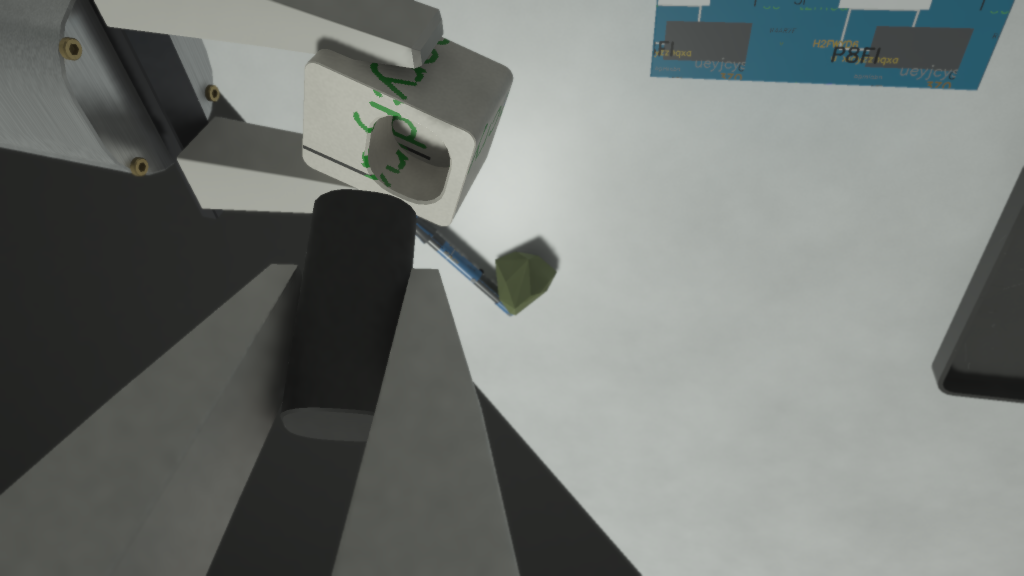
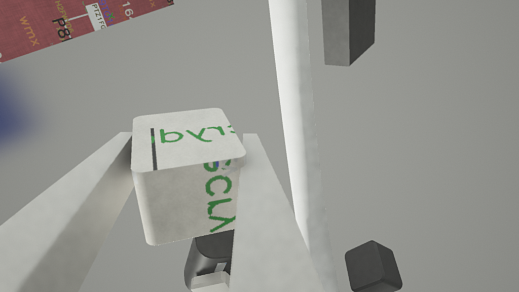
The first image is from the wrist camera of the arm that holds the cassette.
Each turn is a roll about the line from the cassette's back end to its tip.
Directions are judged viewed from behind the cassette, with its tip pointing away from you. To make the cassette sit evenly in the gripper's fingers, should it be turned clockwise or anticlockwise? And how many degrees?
10° anticlockwise
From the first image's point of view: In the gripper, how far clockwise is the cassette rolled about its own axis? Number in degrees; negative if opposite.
10
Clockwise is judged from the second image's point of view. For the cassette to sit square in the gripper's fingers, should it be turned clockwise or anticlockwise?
clockwise
